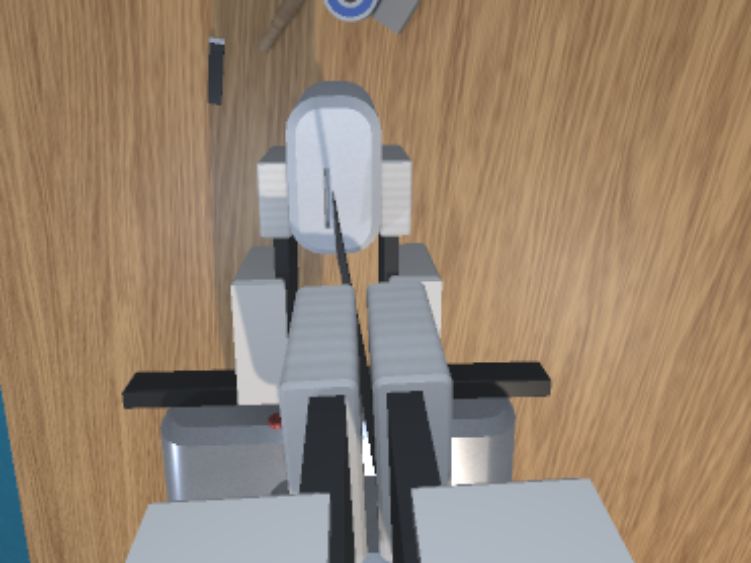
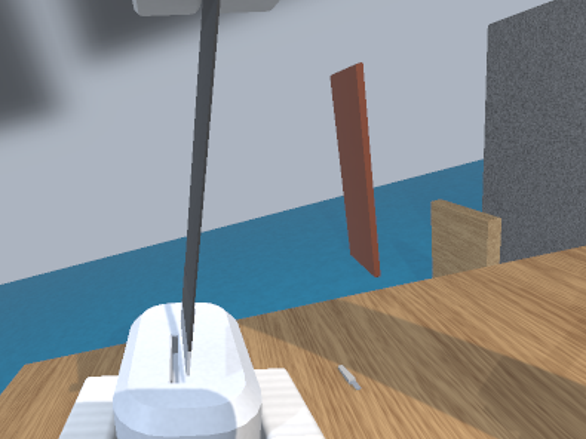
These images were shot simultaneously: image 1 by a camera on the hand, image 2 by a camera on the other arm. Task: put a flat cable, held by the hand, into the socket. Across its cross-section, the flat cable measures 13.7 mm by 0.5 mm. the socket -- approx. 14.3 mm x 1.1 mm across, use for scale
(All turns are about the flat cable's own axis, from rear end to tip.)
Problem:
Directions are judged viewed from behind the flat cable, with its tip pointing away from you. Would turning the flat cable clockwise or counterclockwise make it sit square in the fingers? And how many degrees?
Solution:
0°
